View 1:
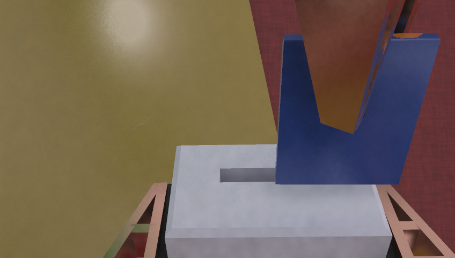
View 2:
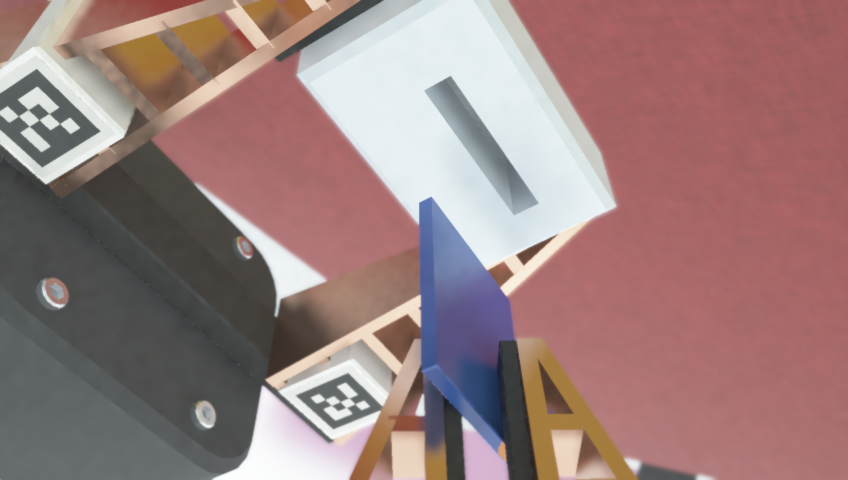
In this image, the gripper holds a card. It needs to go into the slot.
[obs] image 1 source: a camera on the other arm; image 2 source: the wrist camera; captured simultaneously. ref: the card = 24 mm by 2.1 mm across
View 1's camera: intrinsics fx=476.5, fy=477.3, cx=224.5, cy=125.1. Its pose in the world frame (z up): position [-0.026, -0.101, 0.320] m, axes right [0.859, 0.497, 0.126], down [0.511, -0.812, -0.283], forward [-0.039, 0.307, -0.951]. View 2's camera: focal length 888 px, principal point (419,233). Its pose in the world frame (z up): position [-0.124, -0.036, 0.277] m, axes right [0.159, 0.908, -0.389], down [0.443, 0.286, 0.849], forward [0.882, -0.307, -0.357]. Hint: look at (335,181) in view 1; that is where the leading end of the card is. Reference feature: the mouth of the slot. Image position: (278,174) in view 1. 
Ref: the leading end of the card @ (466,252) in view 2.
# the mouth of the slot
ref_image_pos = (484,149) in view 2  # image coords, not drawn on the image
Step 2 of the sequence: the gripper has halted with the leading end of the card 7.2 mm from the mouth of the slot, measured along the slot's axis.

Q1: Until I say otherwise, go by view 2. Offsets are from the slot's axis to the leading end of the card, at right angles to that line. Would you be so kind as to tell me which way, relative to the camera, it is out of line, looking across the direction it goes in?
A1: Away from the camera

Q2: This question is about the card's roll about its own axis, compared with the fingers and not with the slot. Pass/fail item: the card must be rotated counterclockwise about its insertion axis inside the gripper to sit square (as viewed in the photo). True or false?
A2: False

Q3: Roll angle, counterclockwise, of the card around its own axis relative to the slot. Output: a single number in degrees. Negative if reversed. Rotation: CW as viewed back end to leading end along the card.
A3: -1.1

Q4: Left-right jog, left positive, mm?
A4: -4.0 mm

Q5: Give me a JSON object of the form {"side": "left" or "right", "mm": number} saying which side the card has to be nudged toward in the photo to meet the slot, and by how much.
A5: {"side": "right", "mm": 4.0}
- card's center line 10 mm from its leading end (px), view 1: (342,143)
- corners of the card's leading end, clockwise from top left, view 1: (274,177), (395,177), (398,185), (275,185)
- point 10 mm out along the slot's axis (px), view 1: (280,140)
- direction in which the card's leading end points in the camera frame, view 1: [0.02, 0.78, 0.63]
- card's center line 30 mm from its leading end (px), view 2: (478,412)
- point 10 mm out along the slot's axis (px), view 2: (489,191)
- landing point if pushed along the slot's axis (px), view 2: (464,222)
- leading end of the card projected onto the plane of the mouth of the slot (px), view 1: (331,205)

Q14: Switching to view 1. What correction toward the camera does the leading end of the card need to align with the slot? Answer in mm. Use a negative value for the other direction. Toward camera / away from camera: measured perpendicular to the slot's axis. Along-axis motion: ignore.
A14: -7.1

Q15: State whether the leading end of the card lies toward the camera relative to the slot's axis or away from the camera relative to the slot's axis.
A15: toward
